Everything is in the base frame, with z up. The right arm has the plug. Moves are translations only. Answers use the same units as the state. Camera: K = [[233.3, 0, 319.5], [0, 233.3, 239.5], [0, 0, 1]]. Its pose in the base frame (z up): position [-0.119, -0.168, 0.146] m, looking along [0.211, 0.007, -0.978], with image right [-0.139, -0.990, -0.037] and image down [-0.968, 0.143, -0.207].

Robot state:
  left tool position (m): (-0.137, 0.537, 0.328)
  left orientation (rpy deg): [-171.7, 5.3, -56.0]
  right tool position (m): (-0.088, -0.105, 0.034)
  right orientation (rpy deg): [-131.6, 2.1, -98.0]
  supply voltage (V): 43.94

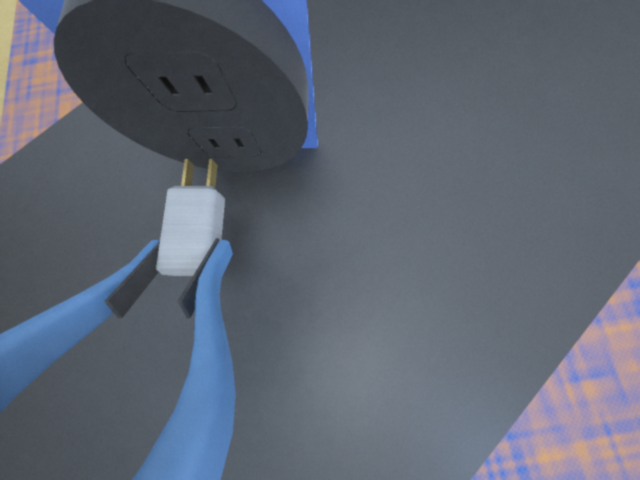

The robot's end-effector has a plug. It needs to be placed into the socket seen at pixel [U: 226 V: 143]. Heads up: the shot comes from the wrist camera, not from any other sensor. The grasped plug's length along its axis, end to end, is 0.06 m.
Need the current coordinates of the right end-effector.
(-0.088, -0.105, 0.034)

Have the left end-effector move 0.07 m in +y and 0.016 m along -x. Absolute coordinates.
(-0.153, 0.607, 0.328)

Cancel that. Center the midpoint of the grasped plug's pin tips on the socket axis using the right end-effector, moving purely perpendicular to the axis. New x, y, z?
(-0.090, -0.121, 0.041)
